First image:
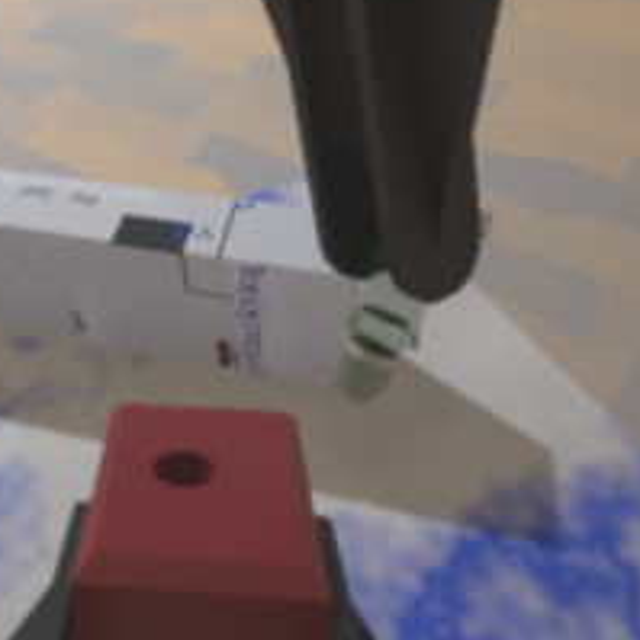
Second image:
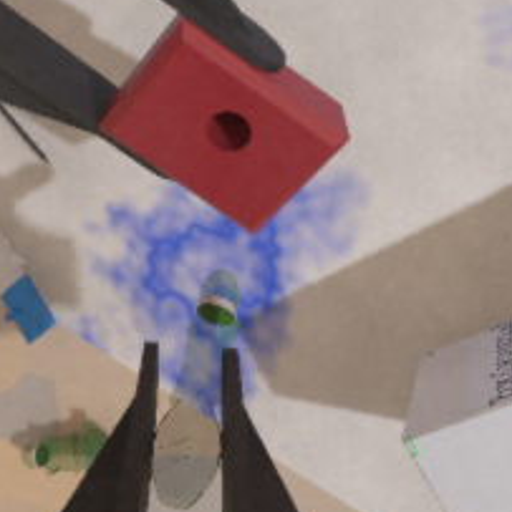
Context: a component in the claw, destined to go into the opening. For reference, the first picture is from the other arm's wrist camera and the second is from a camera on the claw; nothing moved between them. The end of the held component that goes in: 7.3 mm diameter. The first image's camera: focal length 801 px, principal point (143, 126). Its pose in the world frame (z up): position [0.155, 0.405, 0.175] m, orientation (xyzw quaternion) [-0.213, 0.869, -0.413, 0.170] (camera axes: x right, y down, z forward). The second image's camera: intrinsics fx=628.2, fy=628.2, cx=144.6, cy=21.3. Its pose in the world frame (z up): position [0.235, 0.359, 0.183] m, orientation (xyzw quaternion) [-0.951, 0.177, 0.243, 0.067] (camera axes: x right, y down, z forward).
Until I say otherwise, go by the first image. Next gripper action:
Tilt the component's rear end 17 deg to the left and 5 deg toward the viewer, pivoting on its leading end. Move the component 23.2 mm to the left and 20.1 mm toward the viewer. Then guide it straight in.
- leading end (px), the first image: (354, 395)
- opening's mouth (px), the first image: (183, 468)
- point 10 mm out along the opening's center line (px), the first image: (185, 398)
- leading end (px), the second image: (224, 275)
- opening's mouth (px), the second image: (228, 131)
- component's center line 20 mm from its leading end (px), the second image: (201, 379)
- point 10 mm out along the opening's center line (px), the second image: (225, 161)
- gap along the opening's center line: 2.2 mm
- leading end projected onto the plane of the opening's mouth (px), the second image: (224, 267)
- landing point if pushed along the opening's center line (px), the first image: (353, 409)
